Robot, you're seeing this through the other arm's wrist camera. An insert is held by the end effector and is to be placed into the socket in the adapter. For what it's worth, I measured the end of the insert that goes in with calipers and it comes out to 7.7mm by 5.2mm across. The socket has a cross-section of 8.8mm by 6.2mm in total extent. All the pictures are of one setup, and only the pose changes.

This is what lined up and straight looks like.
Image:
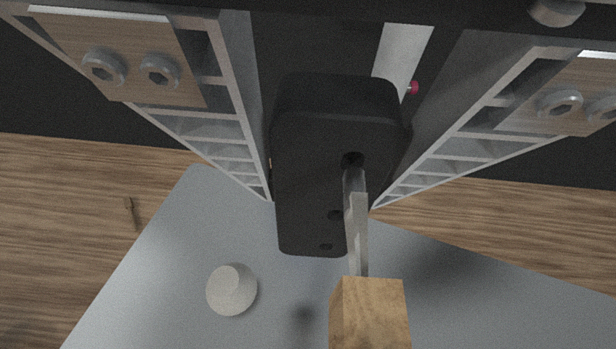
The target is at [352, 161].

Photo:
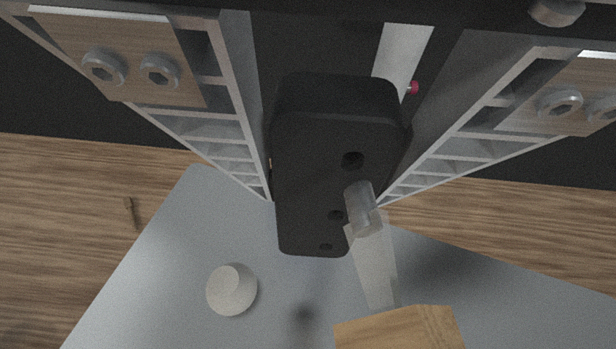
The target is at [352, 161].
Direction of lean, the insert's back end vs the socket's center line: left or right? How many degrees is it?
8° right
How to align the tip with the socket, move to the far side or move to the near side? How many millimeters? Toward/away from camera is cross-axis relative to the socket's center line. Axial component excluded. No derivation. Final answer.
1.2 mm to the far side
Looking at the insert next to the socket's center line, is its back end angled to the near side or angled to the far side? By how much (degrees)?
2° to the far side
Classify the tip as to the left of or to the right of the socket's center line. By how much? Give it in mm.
0.8 mm right
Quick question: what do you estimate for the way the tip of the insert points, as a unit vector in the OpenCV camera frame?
[-0.10, -0.81, 0.57]
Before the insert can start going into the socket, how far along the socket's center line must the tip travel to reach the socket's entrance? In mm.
9.2 mm

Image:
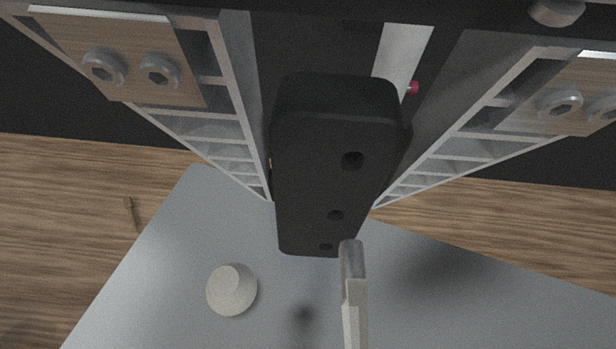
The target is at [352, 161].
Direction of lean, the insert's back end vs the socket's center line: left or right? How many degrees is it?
0°
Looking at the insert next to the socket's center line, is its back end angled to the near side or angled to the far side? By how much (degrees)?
2° to the near side
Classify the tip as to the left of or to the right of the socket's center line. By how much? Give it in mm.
1.5 mm left
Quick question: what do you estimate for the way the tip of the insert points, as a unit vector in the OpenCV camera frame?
[0.04, -0.80, 0.60]
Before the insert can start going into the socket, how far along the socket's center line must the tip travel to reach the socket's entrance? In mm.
23.7 mm

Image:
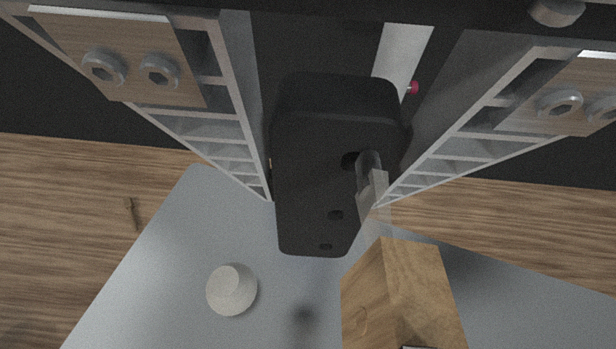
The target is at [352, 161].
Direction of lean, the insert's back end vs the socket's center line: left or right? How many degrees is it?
2° right
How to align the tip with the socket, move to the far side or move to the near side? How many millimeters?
1.9 mm to the far side
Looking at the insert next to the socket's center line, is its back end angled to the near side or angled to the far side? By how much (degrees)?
7° to the near side
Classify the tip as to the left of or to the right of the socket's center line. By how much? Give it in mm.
3.8 mm right
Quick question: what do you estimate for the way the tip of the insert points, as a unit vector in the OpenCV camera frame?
[0.04, -0.74, 0.67]
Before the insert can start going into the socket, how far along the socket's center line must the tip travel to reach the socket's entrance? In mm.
1.0 mm

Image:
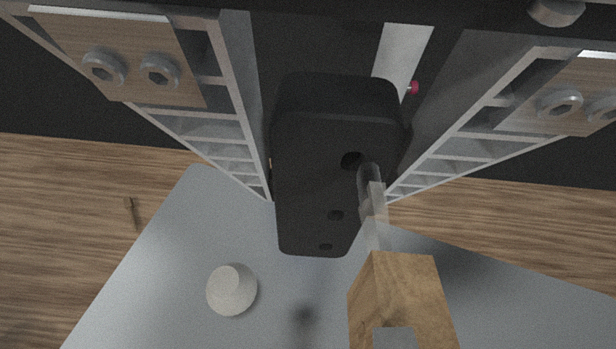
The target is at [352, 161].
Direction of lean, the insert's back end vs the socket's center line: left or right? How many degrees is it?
2° right
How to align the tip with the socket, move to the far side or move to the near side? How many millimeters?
0.7 mm to the near side
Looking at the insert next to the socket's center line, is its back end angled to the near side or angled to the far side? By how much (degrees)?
8° to the near side
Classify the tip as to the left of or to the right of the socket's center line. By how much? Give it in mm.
3.7 mm right
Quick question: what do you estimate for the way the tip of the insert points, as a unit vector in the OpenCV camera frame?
[0.04, -0.72, 0.69]
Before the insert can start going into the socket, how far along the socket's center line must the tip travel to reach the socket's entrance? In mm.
3.0 mm

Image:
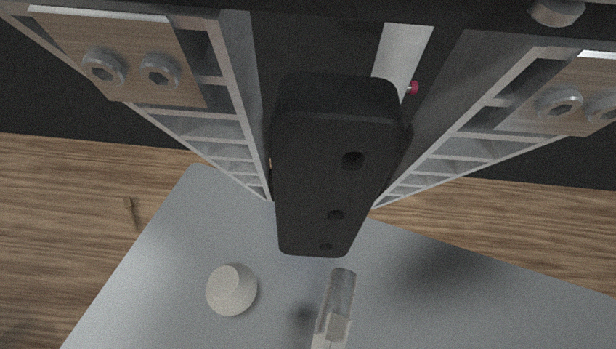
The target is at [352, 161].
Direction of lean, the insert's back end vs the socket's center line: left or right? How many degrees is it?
14° left
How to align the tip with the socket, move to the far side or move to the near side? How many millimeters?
1.6 mm to the far side
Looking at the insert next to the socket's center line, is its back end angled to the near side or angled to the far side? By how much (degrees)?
4° to the near side
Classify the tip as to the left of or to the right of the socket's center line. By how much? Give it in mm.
3.3 mm left
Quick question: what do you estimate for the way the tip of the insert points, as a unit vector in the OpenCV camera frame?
[0.30, -0.76, 0.58]
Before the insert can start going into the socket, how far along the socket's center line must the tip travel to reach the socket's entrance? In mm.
30.3 mm

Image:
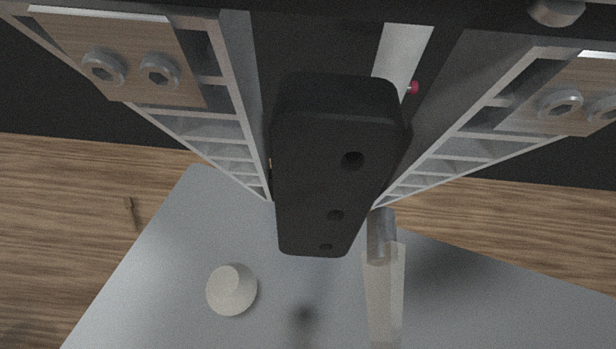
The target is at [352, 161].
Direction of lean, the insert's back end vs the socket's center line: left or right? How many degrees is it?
4° left
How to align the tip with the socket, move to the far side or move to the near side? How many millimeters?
1.4 mm to the near side
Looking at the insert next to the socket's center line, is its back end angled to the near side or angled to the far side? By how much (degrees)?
2° to the far side
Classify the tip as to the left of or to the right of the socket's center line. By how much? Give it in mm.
5.9 mm right
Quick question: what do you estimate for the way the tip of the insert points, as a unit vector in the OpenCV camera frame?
[0.11, -0.84, 0.54]
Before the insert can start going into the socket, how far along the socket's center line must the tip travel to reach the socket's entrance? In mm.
15.2 mm

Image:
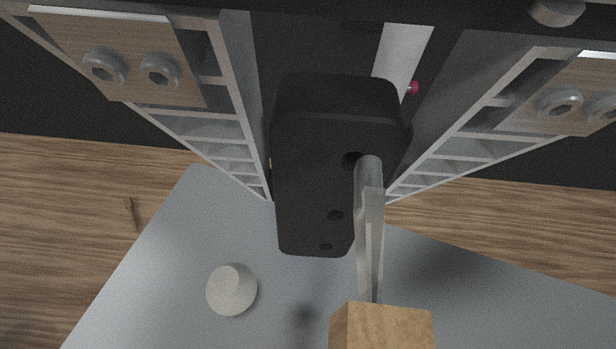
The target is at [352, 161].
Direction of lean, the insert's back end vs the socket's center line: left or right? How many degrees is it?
4° left
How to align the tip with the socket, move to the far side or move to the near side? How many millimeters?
11.6 mm to the far side
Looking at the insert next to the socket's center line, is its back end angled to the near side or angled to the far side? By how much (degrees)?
1° to the far side
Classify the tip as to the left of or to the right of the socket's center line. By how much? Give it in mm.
3.5 mm right
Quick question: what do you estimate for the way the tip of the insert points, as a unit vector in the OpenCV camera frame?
[0.11, -0.83, 0.55]
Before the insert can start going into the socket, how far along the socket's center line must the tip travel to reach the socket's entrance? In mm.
10.3 mm
